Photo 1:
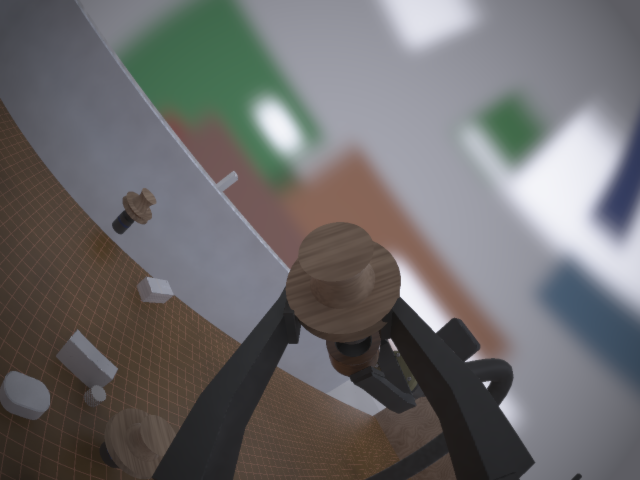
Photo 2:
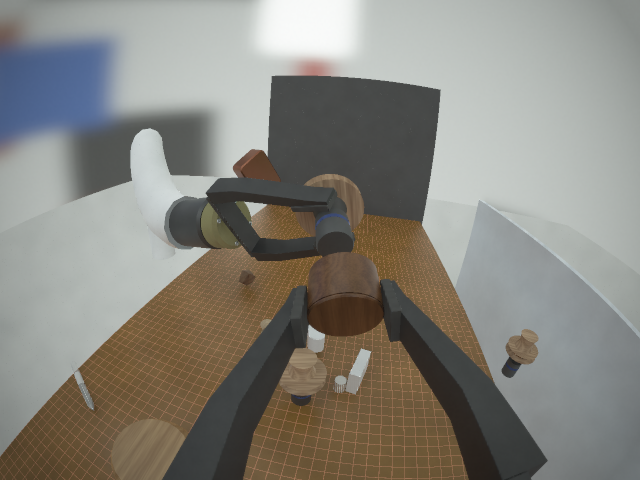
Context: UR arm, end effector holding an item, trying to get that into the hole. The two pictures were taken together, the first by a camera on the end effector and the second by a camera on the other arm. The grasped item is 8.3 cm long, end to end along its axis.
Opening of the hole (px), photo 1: (353,339)
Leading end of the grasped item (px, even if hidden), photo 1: (352,326)
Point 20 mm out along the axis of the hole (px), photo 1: (352,327)
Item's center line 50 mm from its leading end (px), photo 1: (344,288)
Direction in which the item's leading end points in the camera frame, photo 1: [0.19, 0.66, 0.73]
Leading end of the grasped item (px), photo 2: (335,246)
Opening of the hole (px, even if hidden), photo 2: (342,276)
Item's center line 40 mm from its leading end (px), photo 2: (330,216)
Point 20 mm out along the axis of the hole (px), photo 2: (341,253)
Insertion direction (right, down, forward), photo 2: [0.00, 0.66, -0.75]
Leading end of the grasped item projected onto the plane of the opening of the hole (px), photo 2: (337,277)
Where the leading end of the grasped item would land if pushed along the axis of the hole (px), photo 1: (353,344)

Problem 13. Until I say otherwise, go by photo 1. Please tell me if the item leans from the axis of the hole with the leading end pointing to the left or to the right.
Right

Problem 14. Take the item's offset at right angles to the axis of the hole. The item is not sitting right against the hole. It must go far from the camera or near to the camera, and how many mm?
Far from the camera, by 3.7 mm.

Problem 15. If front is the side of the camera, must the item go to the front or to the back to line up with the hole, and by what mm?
To the back, 3.7 mm.

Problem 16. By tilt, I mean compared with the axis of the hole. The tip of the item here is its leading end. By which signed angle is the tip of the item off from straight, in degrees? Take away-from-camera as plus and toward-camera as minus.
+4°

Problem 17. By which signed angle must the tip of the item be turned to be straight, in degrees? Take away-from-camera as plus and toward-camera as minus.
-4°
